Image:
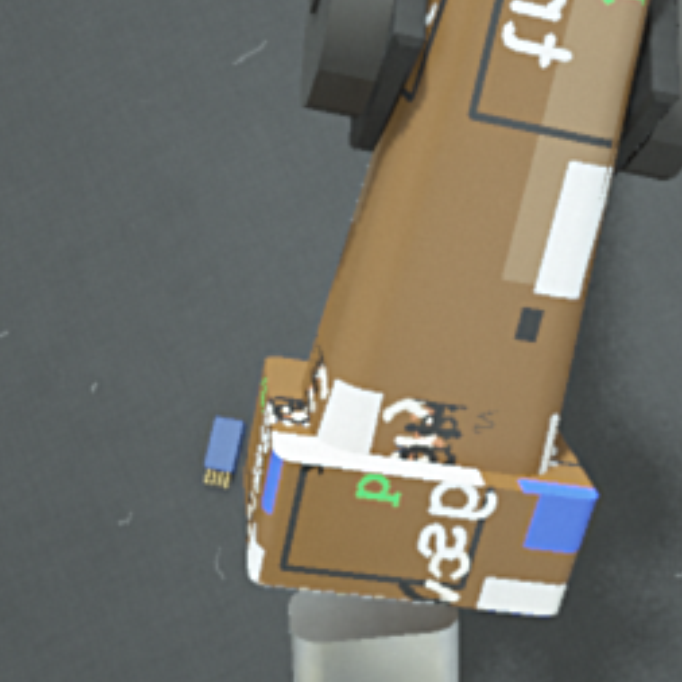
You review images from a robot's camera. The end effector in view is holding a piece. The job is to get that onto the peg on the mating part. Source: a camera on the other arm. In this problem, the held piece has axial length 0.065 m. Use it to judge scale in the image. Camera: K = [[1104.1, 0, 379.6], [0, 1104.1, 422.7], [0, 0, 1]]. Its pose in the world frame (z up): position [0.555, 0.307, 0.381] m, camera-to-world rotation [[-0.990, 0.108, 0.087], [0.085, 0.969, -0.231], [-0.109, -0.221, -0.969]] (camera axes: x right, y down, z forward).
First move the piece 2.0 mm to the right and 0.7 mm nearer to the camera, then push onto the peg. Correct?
Not yet. That move goes the wrong way. Tilt the piece's back end 13.9° to the left, pivoting on its leading end. Move the piece 2.0 mm to the left and 0.7 mm nearer to the camera. Then slide it straight on.
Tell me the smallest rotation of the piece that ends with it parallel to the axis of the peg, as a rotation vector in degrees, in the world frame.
[-2, 9, 10]
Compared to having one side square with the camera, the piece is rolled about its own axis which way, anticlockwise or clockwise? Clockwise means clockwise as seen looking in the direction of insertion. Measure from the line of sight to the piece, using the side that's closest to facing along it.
anticlockwise
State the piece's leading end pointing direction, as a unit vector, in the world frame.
[0.35, 0.75, -0.57]
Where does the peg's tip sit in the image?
(373, 608)
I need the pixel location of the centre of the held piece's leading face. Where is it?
(392, 538)
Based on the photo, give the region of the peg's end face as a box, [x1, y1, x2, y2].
[288, 576, 457, 642]
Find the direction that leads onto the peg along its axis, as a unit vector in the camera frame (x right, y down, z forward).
[0.02, 0.89, 0.45]
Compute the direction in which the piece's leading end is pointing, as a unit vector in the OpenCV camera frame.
[-0.22, 0.89, 0.41]
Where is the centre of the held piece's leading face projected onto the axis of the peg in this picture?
(371, 542)
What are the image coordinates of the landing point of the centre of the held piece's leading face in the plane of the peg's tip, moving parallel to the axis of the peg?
(393, 603)
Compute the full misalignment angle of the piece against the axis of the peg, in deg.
14.0°
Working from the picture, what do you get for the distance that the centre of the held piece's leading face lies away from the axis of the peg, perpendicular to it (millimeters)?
2.1 mm
